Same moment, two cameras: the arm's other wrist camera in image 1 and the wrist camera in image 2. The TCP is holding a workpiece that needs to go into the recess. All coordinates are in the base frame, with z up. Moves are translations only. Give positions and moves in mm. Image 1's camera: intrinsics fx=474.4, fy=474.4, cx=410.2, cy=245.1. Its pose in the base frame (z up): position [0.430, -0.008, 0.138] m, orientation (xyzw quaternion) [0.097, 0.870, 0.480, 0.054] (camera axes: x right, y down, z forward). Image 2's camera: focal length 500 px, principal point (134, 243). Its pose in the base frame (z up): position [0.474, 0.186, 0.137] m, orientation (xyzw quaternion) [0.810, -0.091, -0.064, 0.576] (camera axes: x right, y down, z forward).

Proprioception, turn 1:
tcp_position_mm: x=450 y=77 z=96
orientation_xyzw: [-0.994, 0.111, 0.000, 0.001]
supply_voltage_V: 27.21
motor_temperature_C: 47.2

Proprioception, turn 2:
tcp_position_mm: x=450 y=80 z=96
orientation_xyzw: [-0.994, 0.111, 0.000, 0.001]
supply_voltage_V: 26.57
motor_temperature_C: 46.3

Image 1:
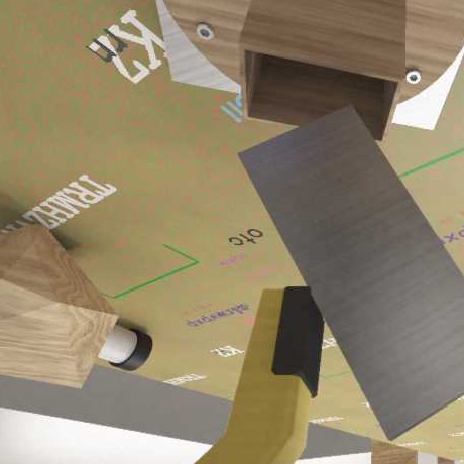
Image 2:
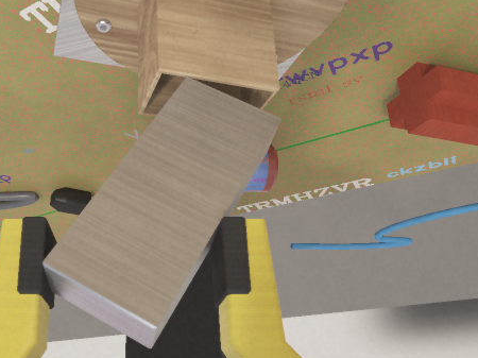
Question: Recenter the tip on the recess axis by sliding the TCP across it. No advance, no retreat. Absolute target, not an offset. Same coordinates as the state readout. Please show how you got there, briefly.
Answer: Now at x=450 y=80 z=96
Move by x=-6 y=-5 z=0
x: 450 - 6 = 444
y: 80 - 5 = 75
z: 96 + 0 = 96
=> x=444 y=75 z=96
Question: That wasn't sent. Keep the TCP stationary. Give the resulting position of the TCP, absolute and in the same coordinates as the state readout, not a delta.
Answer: x=450 y=80 z=96
